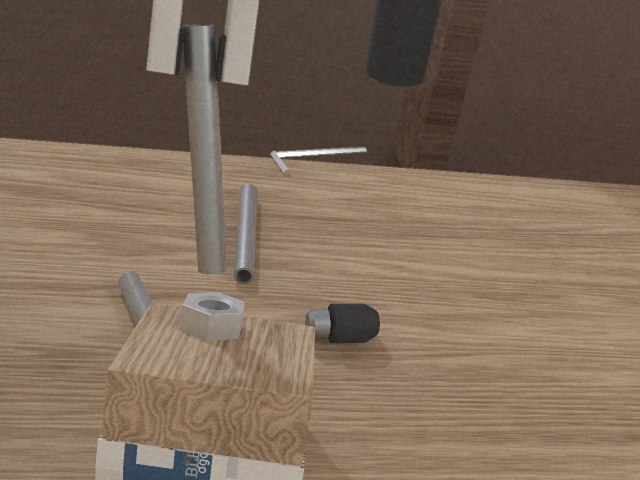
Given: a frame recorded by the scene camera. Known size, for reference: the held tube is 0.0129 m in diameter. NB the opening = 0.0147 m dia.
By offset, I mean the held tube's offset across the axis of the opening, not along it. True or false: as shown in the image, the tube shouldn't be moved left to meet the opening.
True
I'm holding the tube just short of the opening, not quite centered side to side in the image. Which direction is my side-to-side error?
Leftward.
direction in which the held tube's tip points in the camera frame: [0.01, 0.96, 0.29]
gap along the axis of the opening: 1.55 cm
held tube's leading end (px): (212, 269)
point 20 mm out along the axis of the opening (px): (219, 260)
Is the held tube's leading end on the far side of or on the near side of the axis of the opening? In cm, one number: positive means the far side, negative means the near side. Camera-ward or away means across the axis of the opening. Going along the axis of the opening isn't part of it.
-0.02
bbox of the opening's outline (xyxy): [198, 297, 230, 308]
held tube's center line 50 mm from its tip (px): (206, 158)
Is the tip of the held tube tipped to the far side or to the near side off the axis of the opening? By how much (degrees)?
far side, 1°
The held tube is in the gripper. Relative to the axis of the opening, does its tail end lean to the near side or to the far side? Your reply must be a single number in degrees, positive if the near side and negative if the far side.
1
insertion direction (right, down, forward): [-0.15, 0.96, 0.25]
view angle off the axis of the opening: 70°
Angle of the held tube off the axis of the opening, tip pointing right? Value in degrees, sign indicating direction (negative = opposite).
10
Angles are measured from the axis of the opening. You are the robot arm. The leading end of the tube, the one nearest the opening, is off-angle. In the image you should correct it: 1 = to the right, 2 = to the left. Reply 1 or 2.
2
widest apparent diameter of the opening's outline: 33 px
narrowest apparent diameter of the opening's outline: 11 px
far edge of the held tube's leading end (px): (213, 265)
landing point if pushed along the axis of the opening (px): (208, 302)
